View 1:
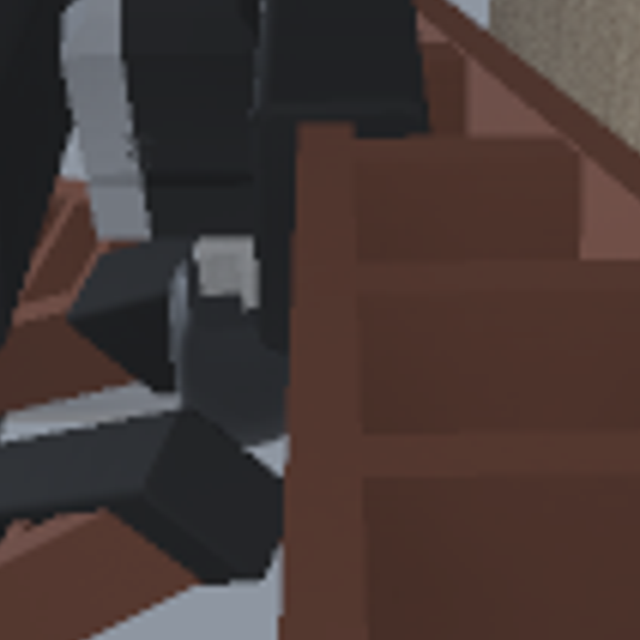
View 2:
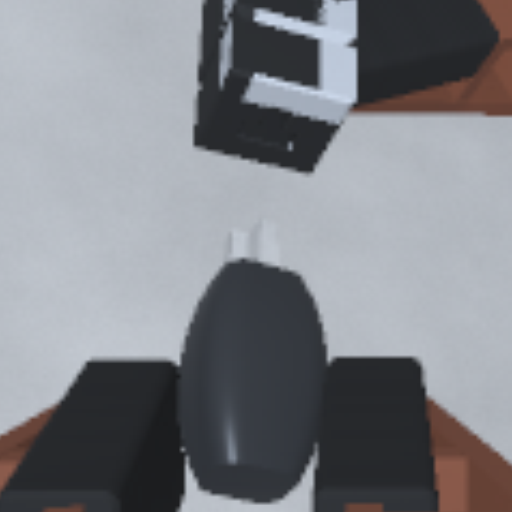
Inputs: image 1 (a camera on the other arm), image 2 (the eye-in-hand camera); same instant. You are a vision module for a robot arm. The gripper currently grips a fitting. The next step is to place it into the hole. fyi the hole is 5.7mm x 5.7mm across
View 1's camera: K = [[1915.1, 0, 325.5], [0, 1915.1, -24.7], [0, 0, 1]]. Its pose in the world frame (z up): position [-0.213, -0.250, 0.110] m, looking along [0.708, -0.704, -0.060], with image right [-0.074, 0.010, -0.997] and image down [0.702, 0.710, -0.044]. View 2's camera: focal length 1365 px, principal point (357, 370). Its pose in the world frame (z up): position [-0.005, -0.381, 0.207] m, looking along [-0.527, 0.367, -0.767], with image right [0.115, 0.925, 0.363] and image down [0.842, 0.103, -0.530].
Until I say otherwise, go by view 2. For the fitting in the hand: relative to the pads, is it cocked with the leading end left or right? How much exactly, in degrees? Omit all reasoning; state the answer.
0°
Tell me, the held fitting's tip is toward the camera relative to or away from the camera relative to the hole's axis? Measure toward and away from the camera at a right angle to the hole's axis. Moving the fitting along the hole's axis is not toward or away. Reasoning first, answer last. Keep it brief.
View 2: leading end at (258, 232), hole at (272, 126)
View 1: leading end at (227, 245), hole at (192, 165)
Let g be the gap along the axis, d the offset away from view 2's camera, and s the offset to the right in view 2
s ≈ -1.0 mm
In view 2 it looks 10.4 mm out along the axis: 0.78 g + 0.63 d = 10.4
In view 1 it looks 1.9 mm across the axis (right is positive): 0.91 d - 0.42 s = 1.9
Solving: g = 12.0 mm, d = 1.6 mm
Answer: away
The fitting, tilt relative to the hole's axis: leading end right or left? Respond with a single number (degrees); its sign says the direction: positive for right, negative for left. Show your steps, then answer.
Leading end at (258, 232)
20 mm back along its center line: (251, 411)
If it were straight, that would be at (251, 411)
The difference has a component of 0.0 px right
At about 10.89 px/mm, that's 0.0 / 10.89 = 0.0 mm
Its tail end leans asin(0.0 / 20) = 0° that way
Answer: 0
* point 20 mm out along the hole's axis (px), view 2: (266, 292)
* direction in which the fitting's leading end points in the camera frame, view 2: [0.00, -0.88, 0.48]
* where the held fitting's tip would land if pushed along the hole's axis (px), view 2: (262, 136)
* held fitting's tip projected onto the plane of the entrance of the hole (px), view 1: (218, 159)
